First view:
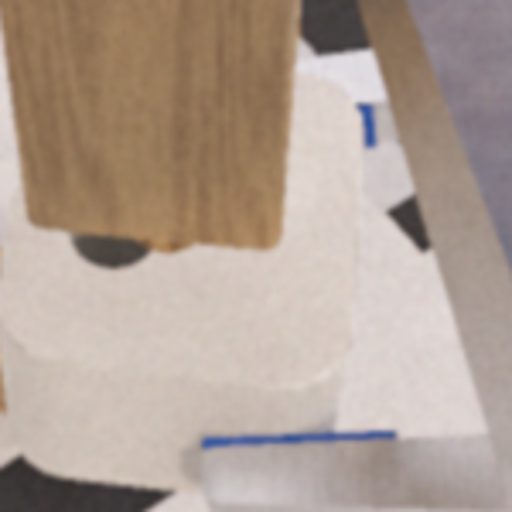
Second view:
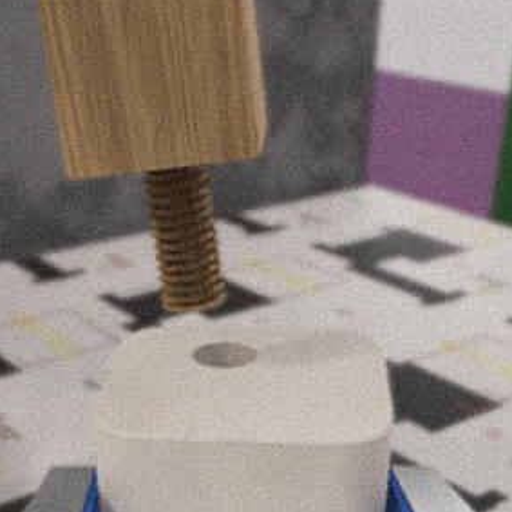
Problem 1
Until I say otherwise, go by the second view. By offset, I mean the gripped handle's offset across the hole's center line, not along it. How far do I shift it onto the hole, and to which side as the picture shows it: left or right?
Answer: 3.8 mm to the right
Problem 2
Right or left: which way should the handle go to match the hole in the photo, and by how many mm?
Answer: Right, 3.8 mm
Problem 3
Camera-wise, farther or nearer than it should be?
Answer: Nearer
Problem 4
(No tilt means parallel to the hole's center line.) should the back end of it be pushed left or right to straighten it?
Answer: right
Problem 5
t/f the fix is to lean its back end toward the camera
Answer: true
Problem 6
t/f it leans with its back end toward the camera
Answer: false
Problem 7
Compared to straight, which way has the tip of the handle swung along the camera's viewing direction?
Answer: Toward the camera
